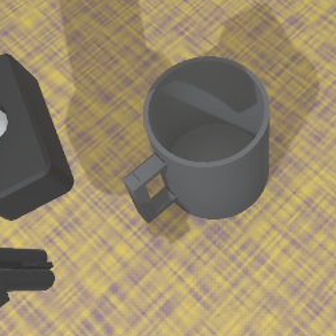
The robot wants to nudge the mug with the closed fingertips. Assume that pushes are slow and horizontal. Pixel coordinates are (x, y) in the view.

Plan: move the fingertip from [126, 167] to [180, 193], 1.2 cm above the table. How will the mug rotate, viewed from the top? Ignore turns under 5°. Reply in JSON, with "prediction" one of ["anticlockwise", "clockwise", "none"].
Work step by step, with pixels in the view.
In the view, it goes mostly right.
The center of mass is at [206, 151]. Projected to the push's height, it's at [209, 167].
The push's line passes below the center of mass.
Pushing right, below the center of mass, turns it counterclockwise.
Answer: {"prediction": "anticlockwise"}
